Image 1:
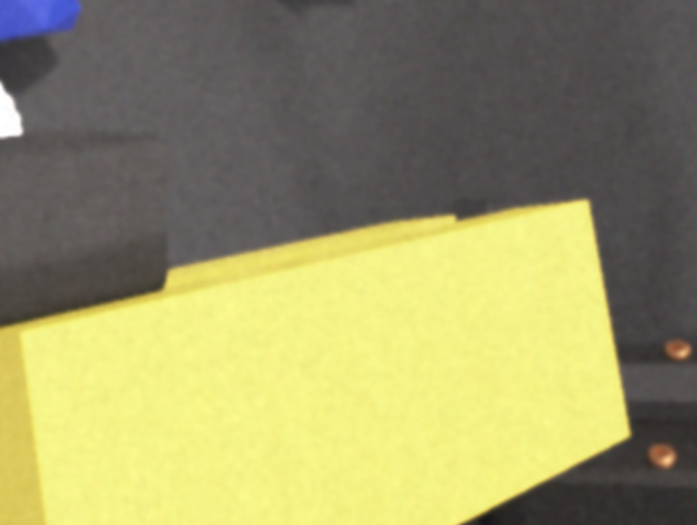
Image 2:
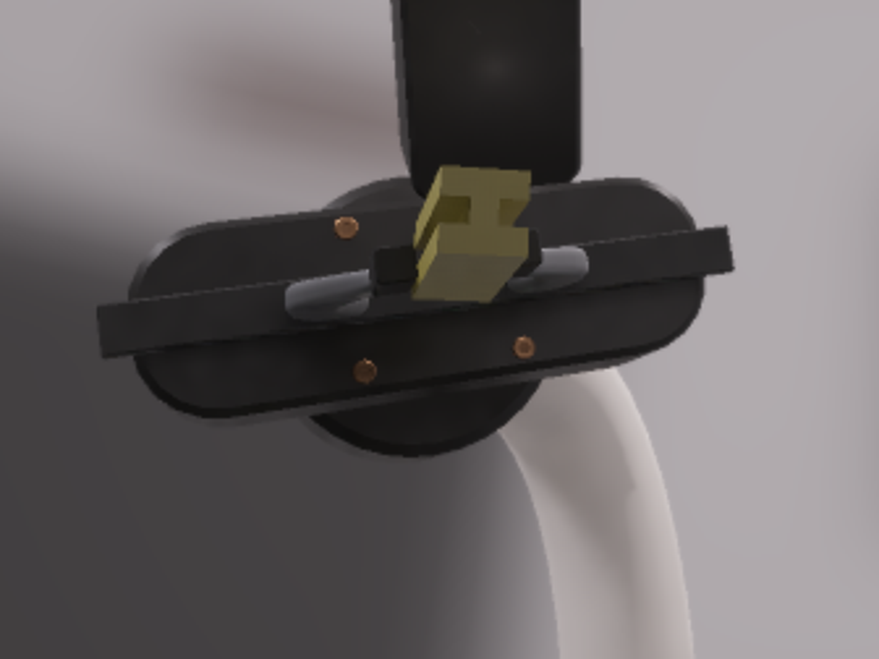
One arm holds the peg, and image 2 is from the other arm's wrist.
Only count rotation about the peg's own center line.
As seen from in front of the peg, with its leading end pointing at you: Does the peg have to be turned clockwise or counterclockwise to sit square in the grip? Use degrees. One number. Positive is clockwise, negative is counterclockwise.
-10
